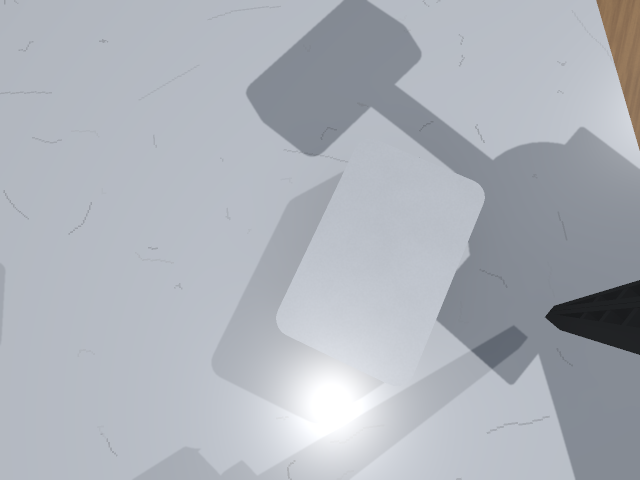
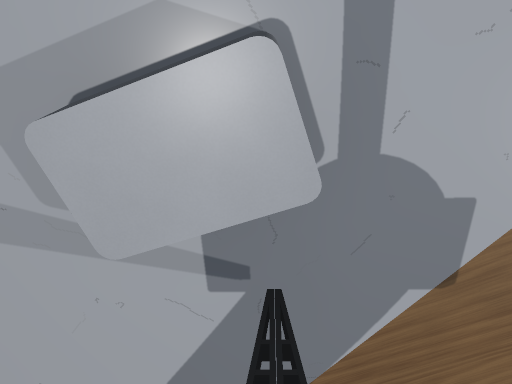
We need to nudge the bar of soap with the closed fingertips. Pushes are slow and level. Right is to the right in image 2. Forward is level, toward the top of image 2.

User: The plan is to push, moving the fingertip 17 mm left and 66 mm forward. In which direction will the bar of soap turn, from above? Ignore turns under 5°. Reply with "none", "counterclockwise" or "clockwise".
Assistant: counterclockwise
